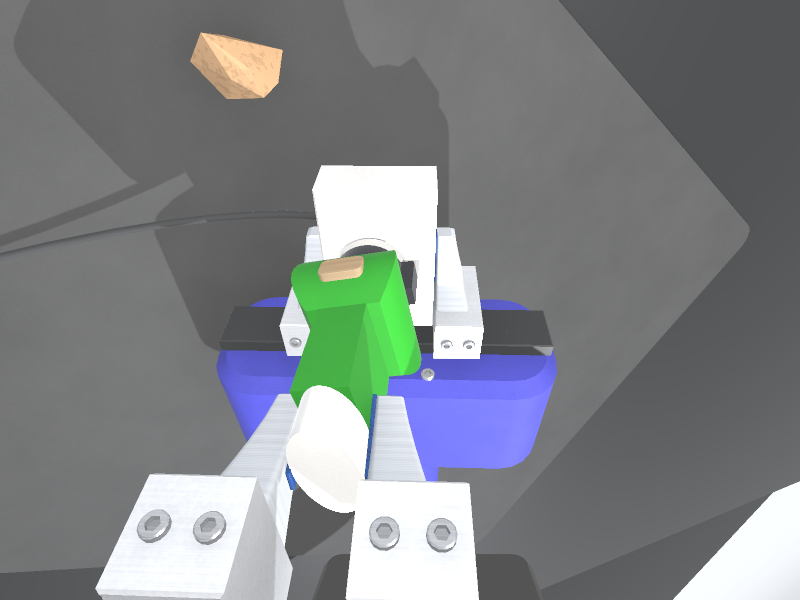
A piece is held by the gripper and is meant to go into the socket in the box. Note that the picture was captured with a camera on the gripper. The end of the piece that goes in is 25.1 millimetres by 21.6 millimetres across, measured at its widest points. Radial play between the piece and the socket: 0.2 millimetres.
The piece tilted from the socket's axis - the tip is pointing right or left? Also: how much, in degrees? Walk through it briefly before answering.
Tip at (370, 273)
50 mm back along its center line: (343, 398)
If it were straight, that would be at (352, 406)
The difference has a component of 9.9 px left
At about 4.43 px/mm, that's 9.9 / 4.43 = 2.2 mm
Its back end leans asin(2.2 / 50) = 3° that way, so its tip points right
Answer: right, 3°

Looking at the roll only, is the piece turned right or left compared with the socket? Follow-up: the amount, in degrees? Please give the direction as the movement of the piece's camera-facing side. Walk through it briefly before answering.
Across its tip, its midline runs from (334, 278) to (408, 268)
Matched to the socket, that would run from (332, 272) to (409, 275)
So it's rolled about 11° left
Answer: left, 11°

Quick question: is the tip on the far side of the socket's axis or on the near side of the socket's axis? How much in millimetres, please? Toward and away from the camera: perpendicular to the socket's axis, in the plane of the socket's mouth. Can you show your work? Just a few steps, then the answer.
Tip at (370, 273), socket at (371, 268)
Gap along the axis ≈ 7.5 mm
Pushed straight in, it lands at (372, 259)
Its miss has a component of 9.2 px to the near side
Scale that way ≈ 2.48 px/mm
Offset = 9.2 / 2.48 = 3.7 mm
Answer: near side, 3.7 mm

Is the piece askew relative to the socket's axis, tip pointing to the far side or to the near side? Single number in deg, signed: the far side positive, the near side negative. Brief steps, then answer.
If it were straight, the piece would be seen about 38° from end-on
It's seen about 35° from end-on
Its back end leans 38 - 35 = 3° to the near side, so its tip points to the far side
Answer: 3
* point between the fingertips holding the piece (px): (341, 401)
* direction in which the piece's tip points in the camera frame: [0.07, -0.60, 0.79]
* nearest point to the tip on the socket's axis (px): (369, 283)
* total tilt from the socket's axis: 4°
